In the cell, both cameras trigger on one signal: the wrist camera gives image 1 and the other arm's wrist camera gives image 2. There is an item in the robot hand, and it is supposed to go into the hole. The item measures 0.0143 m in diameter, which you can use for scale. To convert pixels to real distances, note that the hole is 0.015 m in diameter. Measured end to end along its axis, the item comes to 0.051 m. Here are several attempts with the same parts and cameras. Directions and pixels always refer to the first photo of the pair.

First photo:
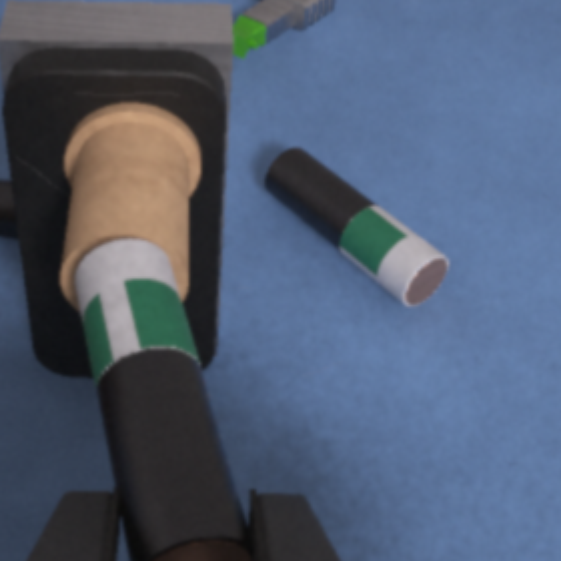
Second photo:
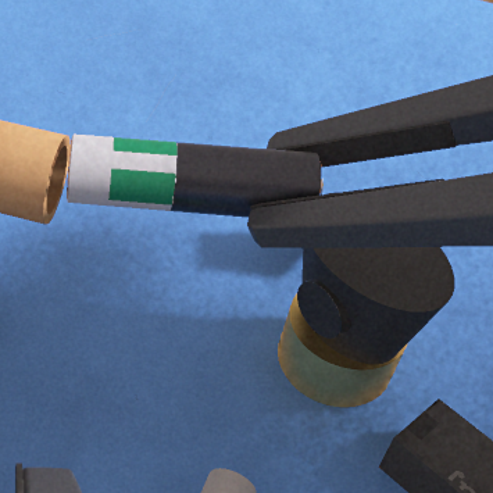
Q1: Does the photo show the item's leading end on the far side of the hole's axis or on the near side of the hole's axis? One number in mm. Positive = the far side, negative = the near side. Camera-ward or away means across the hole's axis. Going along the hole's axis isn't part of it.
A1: -4.3
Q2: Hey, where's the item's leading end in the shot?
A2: (122,273)

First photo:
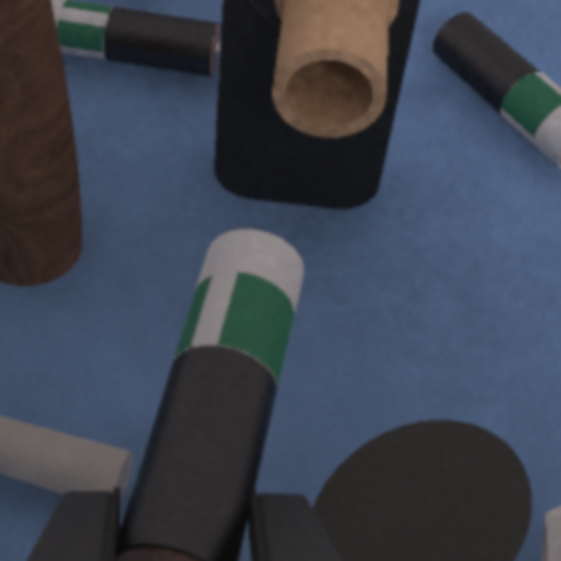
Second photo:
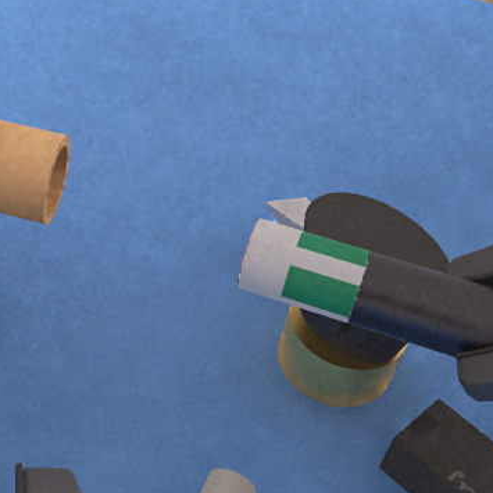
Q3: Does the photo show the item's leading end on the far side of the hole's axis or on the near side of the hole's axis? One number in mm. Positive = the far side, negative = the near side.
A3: -1.7
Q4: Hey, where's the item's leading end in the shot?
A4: (255,262)

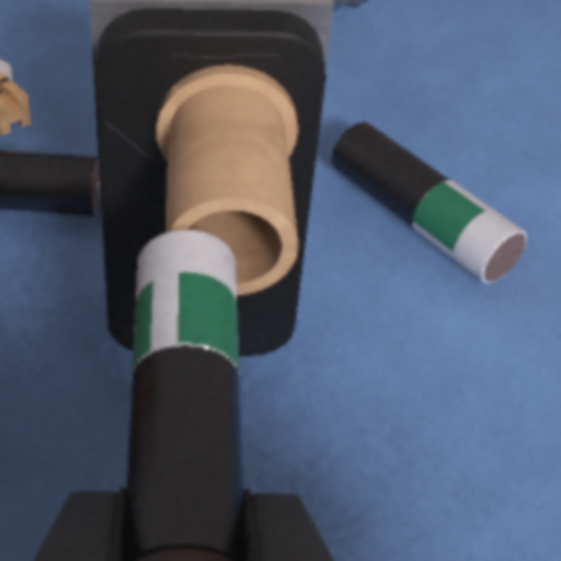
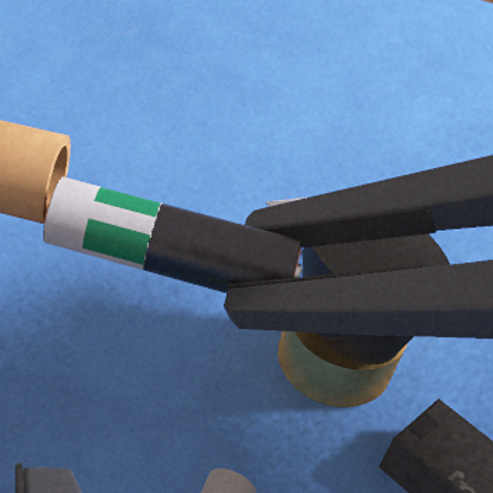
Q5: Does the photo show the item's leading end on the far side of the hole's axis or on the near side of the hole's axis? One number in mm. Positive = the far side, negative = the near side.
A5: 1.8
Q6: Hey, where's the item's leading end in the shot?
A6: (186,263)

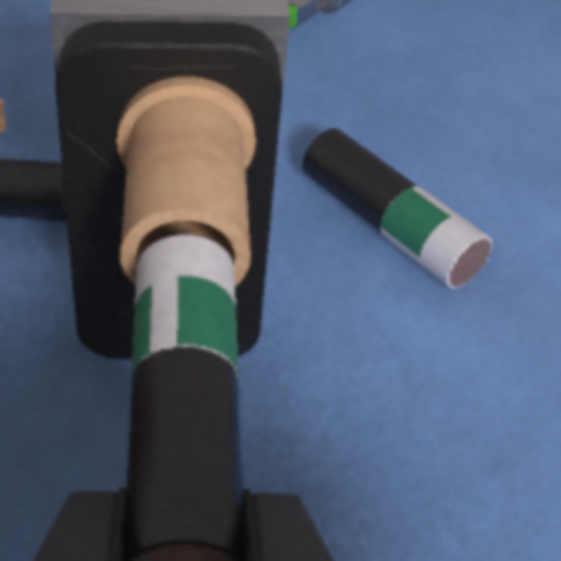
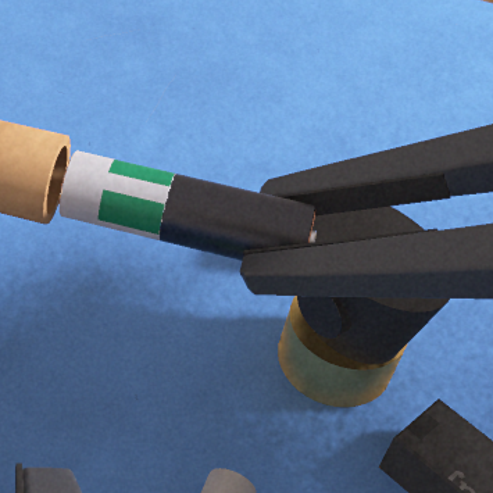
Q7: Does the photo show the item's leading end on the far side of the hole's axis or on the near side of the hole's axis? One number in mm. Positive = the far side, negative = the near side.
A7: 0.2
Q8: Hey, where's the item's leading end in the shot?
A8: (185,269)

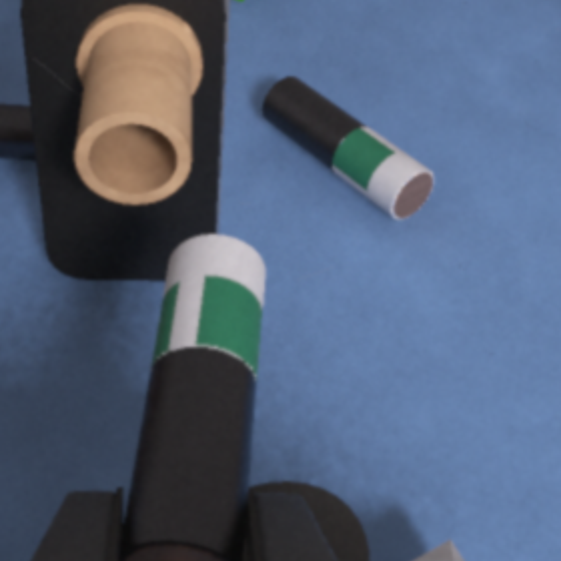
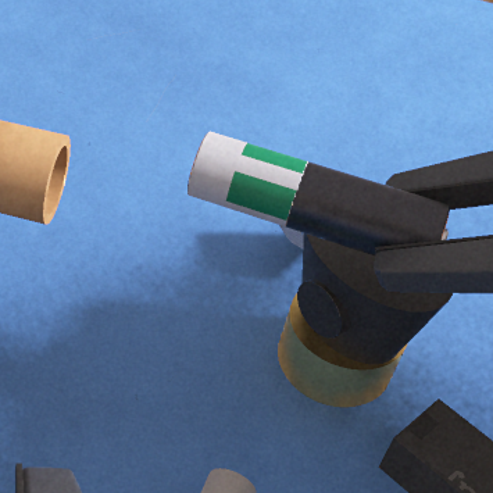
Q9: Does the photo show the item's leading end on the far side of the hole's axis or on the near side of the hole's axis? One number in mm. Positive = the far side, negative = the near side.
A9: -1.1
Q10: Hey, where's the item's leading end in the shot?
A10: (217,268)
